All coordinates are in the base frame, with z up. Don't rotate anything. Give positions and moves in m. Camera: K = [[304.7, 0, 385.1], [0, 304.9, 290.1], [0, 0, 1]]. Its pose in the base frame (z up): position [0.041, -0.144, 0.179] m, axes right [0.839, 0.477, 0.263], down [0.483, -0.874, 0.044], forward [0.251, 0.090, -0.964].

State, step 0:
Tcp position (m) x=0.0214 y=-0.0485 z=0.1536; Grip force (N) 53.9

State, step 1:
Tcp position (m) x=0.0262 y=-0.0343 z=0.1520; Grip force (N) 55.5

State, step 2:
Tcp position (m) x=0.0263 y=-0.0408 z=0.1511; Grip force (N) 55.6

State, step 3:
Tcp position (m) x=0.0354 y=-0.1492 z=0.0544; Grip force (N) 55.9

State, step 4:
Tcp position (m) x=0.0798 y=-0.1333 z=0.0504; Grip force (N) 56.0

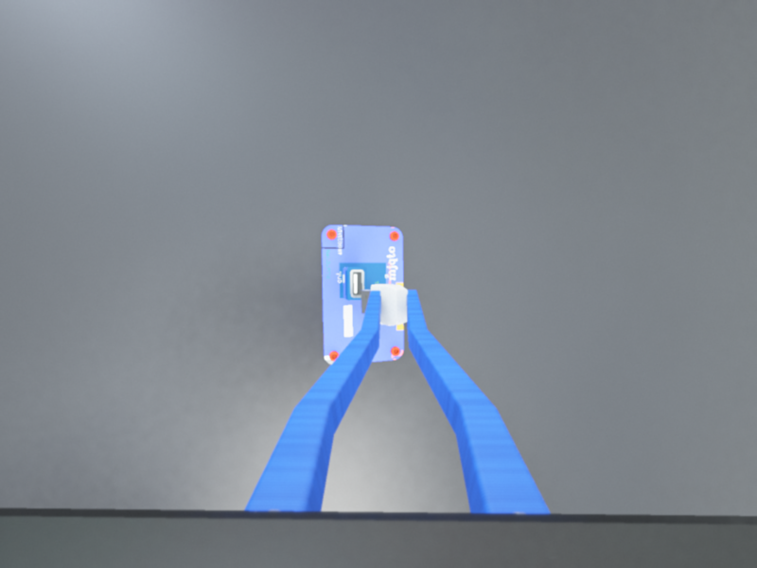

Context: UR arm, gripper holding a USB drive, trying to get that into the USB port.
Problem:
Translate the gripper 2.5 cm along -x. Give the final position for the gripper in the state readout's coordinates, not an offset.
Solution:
x=0.0548 y=-0.1333 z=0.0504

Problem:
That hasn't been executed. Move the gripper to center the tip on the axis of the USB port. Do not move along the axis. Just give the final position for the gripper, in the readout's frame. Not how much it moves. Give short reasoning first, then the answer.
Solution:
Now at x=0.0798 y=-0.1333 z=0.0504
Move by x=-0.0066 y=0.0065 z=0.0000
x: 0.0798 - 0.0066 = 0.0732
y: -0.1333 + 0.0065 = -0.1268
z: 0.0504 + 0.0000 = 0.0504
Final answer: x=0.0732 y=-0.1268 z=0.0504

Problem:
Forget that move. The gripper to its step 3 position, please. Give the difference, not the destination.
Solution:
x=-0.0444 y=-0.0159 z=0.0040

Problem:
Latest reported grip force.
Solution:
56.0 N
